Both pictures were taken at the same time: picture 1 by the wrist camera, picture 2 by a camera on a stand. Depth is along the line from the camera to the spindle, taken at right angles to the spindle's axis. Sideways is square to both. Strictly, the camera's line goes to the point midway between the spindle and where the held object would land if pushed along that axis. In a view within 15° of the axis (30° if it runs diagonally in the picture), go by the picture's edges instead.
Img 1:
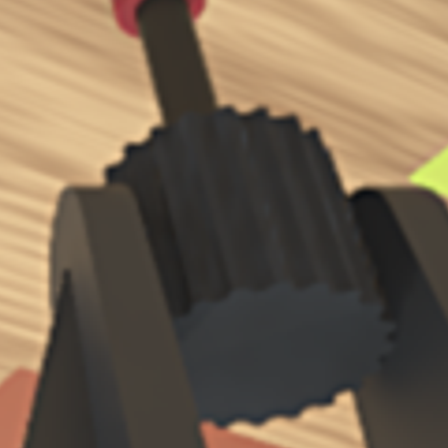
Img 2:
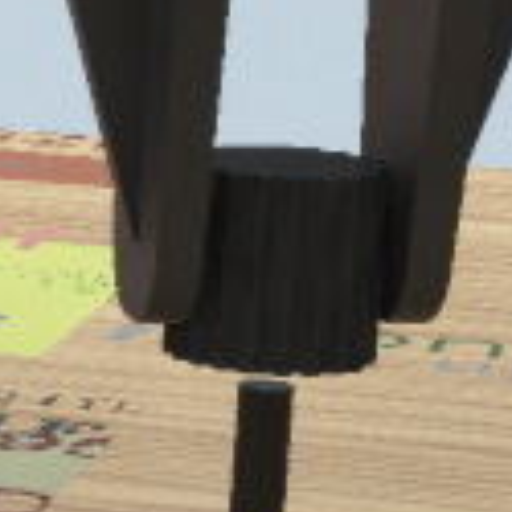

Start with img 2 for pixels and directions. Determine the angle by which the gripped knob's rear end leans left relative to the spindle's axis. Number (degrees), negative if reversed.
0
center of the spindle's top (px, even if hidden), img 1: (204, 163)
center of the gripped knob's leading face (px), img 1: (210, 187)
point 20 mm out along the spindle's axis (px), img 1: (251, 333)
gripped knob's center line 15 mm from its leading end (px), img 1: (246, 315)
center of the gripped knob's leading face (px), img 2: (268, 355)
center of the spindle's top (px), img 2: (266, 384)
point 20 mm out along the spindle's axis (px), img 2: (281, 189)
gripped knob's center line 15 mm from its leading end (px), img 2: (279, 208)
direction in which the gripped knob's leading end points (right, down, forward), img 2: [-0.04, 0.94, 0.33]
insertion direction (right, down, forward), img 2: [-0.04, 0.94, 0.33]
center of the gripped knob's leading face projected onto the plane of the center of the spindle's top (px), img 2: (266, 384)
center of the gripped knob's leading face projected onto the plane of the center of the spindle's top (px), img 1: (204, 163)

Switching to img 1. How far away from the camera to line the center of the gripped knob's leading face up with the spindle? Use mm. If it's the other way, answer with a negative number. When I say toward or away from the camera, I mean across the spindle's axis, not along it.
0.0
